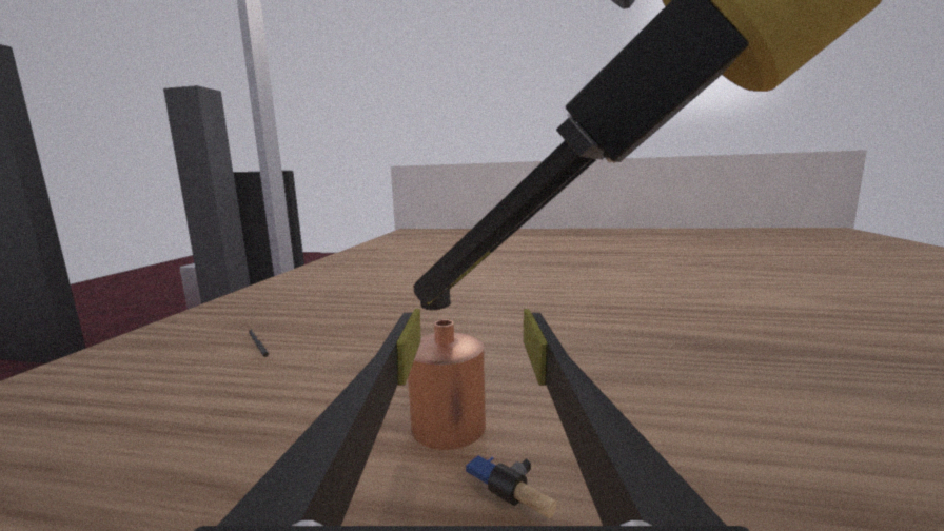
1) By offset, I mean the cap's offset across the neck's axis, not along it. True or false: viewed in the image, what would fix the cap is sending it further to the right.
True
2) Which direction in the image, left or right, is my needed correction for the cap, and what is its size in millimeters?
Right, 3.9 mm
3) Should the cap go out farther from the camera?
Yes
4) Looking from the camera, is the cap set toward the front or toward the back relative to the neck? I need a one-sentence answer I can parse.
It is set toward the front.
